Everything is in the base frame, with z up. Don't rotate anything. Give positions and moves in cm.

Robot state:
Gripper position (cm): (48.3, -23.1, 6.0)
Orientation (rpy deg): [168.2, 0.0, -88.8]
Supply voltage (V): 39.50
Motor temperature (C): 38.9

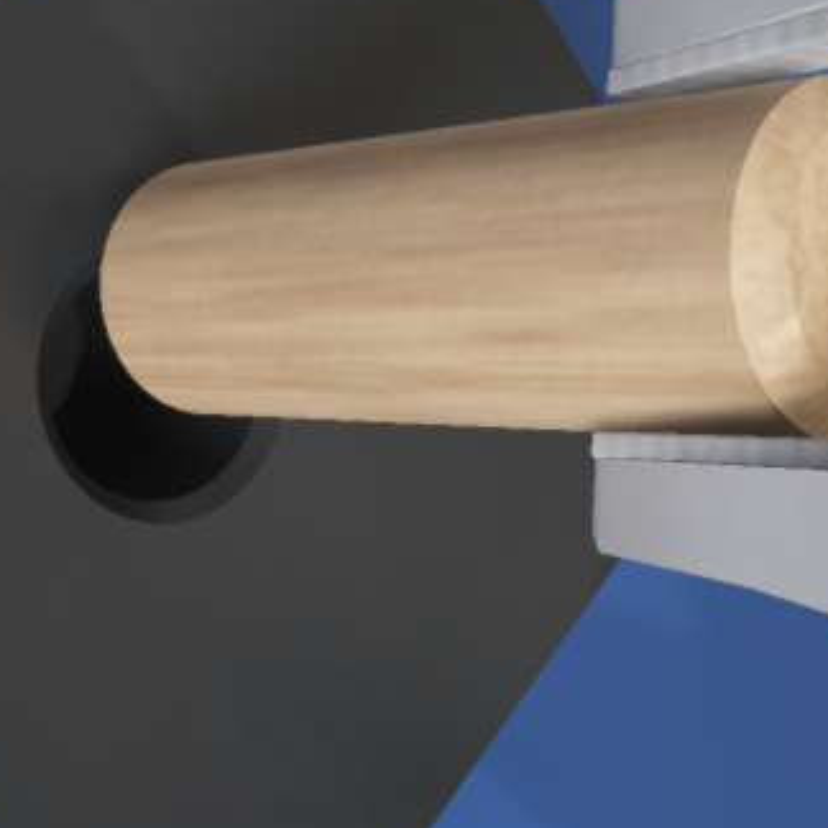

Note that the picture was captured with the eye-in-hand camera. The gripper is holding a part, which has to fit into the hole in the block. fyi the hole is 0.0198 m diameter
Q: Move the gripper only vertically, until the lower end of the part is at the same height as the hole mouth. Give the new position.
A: (48.3, -23.1, 5.6)

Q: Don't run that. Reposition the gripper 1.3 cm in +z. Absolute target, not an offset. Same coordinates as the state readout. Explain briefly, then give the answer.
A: Now at (48.3, -23.1, 6.0)
Move by (0.0, 0.0, 1.3)
x: 48.3 + 0.0 = 48.3
y: -23.1 + 0.0 = -23.1
z: 6.0 + 1.3 = 7.3
Final answer: (48.3, -23.1, 7.3)

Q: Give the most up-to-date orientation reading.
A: [168.2, 0.0, -88.8]
